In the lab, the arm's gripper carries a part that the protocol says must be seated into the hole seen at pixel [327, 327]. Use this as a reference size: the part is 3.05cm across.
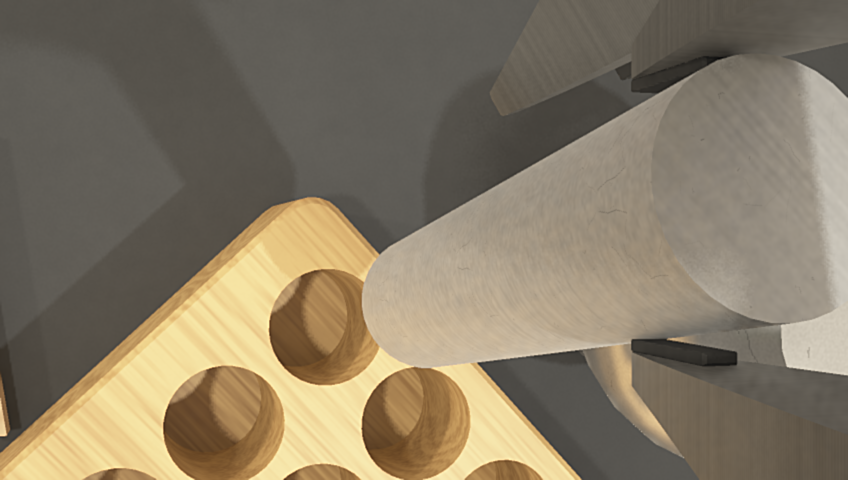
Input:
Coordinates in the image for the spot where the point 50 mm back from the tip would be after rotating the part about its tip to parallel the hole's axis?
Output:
(504,315)
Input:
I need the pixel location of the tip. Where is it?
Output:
(426,301)
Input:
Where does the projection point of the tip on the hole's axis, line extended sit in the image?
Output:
(366,342)
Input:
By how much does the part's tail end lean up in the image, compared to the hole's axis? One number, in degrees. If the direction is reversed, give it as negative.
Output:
9
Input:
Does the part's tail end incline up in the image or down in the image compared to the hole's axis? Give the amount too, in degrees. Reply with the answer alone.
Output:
up, 9°
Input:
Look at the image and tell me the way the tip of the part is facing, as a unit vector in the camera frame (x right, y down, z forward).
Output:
[-0.29, 0.15, 0.95]
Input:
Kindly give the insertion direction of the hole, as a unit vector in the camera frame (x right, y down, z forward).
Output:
[-0.29, 0.00, 0.96]
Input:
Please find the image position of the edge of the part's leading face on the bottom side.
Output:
(428,367)
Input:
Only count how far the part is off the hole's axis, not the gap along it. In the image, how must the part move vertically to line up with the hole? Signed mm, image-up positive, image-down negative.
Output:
-9 mm
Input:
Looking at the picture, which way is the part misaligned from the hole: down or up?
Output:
Up
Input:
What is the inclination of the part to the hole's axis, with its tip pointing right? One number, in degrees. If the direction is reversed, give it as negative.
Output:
0
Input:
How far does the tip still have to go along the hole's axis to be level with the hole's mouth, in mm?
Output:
Can't tell exactly from nearly end-on: roughly 30 to 59 mm. A look from the side would help.
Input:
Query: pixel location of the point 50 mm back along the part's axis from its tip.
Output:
(505,275)
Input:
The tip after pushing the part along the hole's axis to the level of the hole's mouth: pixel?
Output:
(377,293)
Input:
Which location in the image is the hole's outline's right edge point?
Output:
(383,325)
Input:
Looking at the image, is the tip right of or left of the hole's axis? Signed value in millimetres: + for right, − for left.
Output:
14
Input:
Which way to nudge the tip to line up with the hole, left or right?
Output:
left
